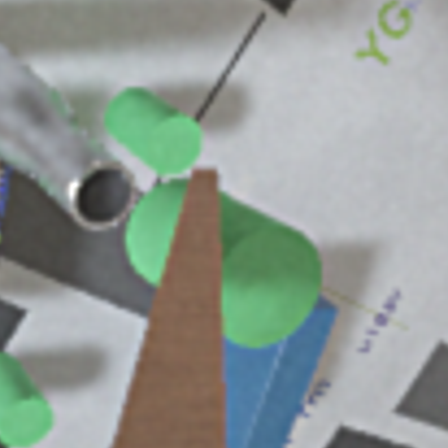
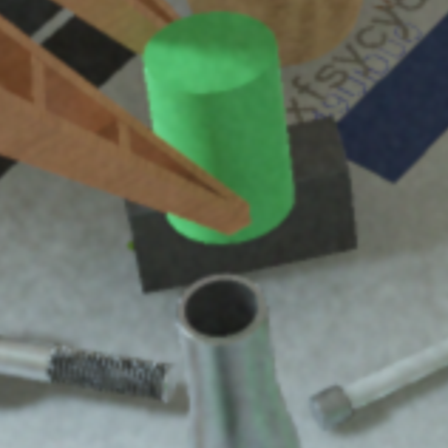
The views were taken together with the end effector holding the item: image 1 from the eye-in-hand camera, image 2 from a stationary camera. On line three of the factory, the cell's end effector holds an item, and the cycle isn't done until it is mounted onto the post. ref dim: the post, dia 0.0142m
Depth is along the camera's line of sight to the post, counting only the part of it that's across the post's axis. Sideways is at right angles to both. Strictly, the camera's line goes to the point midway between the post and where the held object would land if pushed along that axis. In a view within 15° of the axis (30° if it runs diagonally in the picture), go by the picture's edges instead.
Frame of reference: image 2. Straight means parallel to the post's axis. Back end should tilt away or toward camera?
toward
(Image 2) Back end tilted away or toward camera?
away
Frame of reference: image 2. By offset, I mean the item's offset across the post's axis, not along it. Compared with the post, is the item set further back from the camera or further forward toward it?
Further back
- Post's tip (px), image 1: (104, 196)
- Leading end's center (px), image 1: (177, 230)
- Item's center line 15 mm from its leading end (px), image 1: (221, 258)
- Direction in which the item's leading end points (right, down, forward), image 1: [-0.54, -0.13, 0.83]
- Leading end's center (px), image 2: (230, 201)
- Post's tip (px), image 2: (221, 308)
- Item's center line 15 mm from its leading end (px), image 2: (219, 124)
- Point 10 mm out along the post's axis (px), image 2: (214, 266)
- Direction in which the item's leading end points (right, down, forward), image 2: [0.05, 0.81, 0.58]
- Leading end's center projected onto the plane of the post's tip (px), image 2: (243, 295)
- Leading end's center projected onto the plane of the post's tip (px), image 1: (120, 181)
